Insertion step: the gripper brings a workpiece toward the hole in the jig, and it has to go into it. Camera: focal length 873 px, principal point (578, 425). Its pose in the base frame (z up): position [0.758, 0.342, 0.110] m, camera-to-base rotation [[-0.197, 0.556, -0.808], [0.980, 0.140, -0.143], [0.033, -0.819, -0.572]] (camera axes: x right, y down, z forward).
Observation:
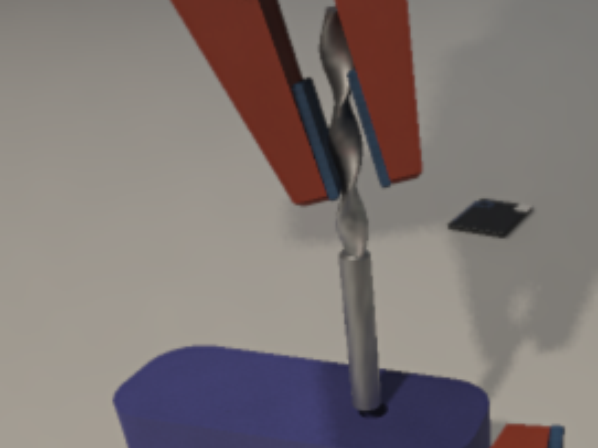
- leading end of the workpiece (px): (367, 405)
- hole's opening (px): (373, 410)
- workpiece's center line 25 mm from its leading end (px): (357, 284)
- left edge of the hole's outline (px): (358, 411)
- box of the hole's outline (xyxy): [358, 402, 388, 418]
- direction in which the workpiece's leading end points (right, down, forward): [-0.06, 0.83, 0.55]

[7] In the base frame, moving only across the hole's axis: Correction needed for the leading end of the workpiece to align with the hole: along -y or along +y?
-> +y

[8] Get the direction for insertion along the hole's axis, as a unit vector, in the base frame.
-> [0.00, 0.00, -1.00]

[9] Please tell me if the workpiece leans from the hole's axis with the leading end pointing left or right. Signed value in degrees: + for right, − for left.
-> -2

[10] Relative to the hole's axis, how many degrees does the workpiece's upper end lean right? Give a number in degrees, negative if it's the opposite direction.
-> 2

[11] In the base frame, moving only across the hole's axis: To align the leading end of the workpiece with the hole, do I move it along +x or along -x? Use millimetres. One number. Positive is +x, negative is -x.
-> -0.3
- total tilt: 2°
